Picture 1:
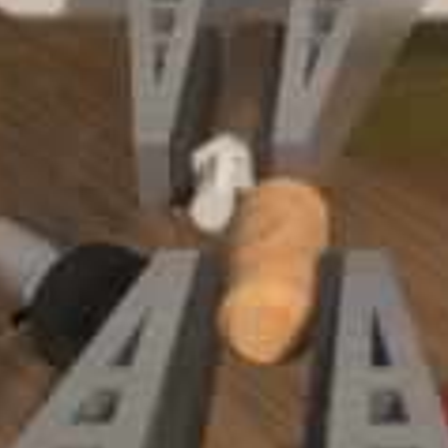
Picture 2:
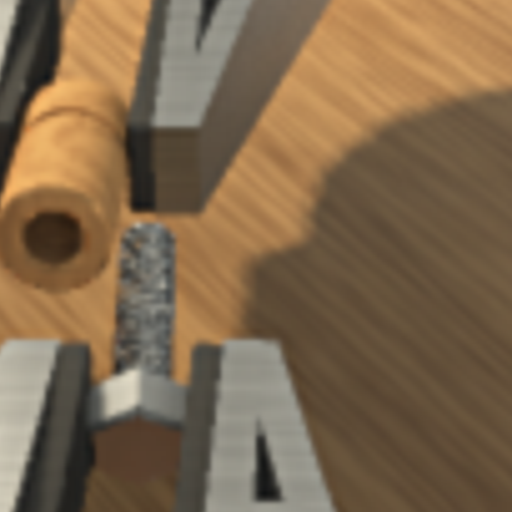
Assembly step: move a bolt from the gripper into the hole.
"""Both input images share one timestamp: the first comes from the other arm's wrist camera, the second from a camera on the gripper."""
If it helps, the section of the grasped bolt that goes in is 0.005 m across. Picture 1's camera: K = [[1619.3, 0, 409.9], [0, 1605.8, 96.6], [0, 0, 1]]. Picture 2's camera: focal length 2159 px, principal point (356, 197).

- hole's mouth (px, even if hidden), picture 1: (283, 216)
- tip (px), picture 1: (211, 211)
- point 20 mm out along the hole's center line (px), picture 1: (294, 138)
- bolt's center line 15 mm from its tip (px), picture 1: (221, 179)
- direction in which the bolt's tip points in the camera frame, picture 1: [0.04, 0.20, -0.98]
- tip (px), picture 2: (148, 242)
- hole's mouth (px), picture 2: (52, 240)
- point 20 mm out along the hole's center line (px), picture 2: (22, 363)
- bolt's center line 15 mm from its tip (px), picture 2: (142, 368)
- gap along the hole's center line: 0.001 m
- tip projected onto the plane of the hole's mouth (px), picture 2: (148, 238)
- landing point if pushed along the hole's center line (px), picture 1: (211, 214)

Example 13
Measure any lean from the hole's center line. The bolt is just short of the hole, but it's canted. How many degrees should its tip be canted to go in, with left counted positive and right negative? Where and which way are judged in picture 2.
-5°

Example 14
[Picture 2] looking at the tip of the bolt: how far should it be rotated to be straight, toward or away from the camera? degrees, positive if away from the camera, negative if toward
+13°

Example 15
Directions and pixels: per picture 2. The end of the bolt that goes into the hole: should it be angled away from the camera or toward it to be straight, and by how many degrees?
Away from the camera, 13°

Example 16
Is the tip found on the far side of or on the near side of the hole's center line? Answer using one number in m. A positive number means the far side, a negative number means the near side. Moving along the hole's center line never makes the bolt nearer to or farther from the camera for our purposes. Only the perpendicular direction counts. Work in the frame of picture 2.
-0.002

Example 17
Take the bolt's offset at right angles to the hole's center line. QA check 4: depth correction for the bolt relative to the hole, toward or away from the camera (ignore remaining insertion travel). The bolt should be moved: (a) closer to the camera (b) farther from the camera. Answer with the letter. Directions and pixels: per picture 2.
b

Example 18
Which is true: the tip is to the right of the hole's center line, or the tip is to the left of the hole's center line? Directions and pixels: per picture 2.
right

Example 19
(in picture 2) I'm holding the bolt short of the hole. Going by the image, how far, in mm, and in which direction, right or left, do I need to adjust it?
8 mm, left
